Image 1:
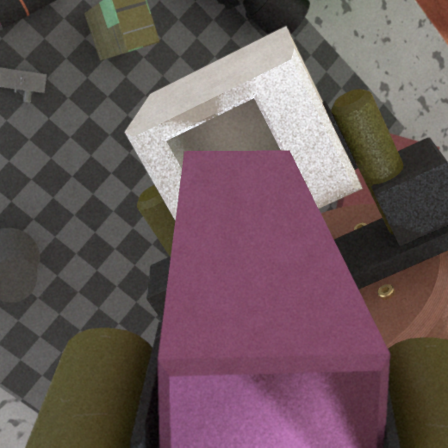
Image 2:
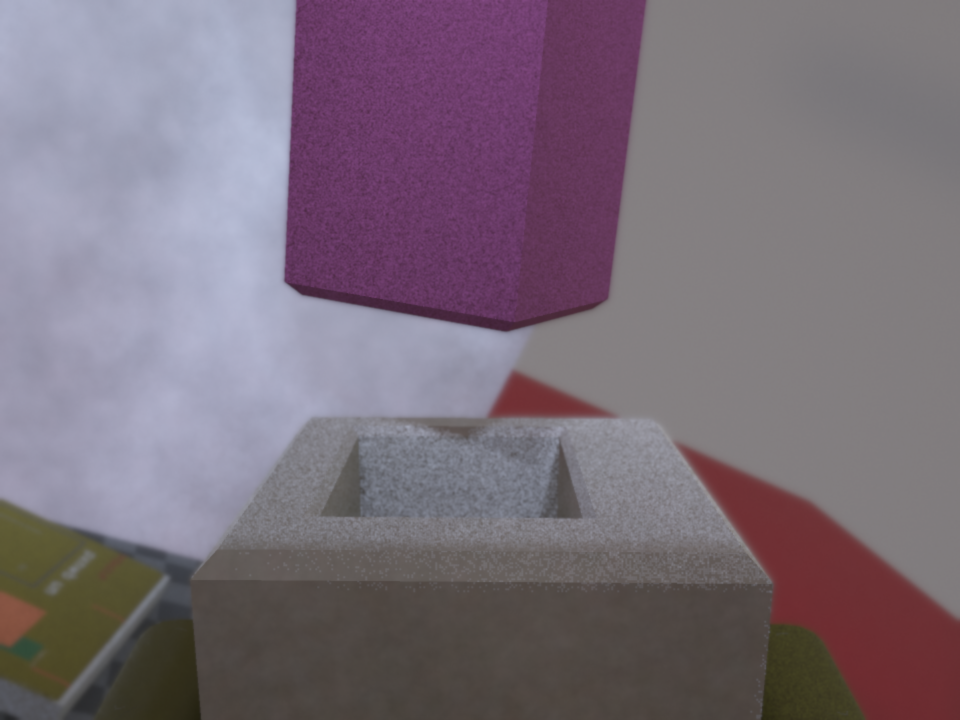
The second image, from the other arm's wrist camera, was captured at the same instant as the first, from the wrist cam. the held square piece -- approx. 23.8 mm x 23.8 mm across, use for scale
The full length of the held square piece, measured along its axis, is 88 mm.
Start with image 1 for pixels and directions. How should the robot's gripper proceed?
Tilt the held square piece's back end 4° to the left and 4° away from the viewer, pivoting on its tip. Twist it 27° anticlockwise, as seen from its back end. Shift the held square piece 1.8 mm to the left and 2.6 mm toward the viewer. Then slide it straight in.
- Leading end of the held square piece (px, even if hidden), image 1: (236,199)
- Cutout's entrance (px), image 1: (232,163)
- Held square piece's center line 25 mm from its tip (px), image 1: (242,239)
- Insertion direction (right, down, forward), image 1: [0.01, -0.27, 0.96]
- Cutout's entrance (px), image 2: (455,464)
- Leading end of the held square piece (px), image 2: (456,303)
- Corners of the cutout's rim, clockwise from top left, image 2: (358,428), (559,429), (584,513), (316,512)
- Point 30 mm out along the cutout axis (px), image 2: (454,183)
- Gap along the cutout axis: 18.3 mm
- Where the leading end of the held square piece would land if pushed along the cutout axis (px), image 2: (456,475)
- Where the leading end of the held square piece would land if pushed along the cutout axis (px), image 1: (238,173)
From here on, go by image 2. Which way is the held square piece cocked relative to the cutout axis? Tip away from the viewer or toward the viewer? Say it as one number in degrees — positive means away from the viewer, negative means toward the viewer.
-1
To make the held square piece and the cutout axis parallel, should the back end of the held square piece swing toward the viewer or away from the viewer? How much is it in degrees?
1° toward
